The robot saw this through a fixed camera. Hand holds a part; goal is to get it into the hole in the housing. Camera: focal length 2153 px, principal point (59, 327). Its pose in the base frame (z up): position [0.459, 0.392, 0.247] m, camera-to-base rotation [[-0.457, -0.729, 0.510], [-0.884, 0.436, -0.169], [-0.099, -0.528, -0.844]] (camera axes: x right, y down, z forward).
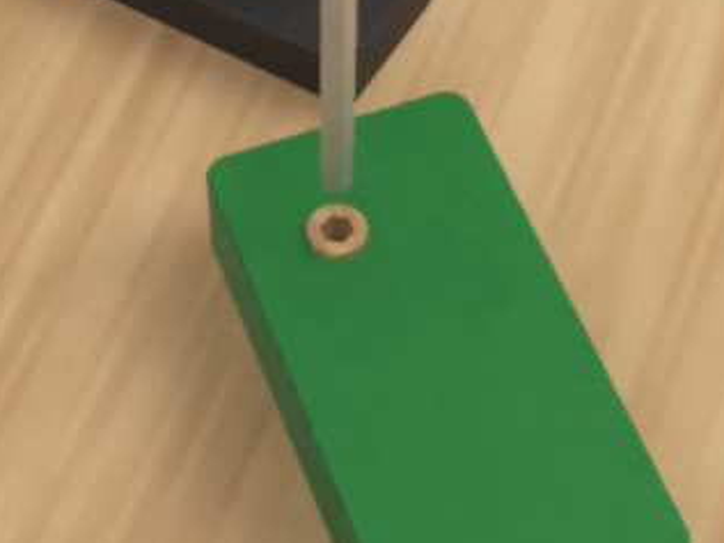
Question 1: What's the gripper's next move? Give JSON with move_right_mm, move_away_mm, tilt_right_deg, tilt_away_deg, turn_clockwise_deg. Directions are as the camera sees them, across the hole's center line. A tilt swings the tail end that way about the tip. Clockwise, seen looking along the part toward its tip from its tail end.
{"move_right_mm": 0.2, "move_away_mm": 0.1, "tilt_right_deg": 0, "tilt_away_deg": 0, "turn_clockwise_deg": 0}
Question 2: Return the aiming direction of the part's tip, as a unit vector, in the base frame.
[0.00, 0.00, -1.00]
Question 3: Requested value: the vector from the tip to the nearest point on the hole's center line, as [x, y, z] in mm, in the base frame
[0.0, -0.2, 0.0]
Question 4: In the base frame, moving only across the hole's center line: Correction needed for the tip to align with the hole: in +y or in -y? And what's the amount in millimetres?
0.2 mm -y
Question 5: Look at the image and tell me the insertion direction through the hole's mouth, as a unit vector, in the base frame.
[0.00, 0.00, -1.00]
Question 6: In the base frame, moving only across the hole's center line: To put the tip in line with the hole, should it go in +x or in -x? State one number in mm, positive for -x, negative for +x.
0.0
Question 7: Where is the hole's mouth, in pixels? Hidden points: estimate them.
(336, 229)
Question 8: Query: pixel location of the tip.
(336, 183)
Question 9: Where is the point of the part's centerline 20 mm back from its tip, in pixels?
(337, 81)
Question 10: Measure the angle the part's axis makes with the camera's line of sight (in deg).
35
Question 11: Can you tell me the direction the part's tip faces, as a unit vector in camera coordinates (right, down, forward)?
[0.10, 0.52, 0.85]
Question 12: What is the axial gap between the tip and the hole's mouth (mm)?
10.0
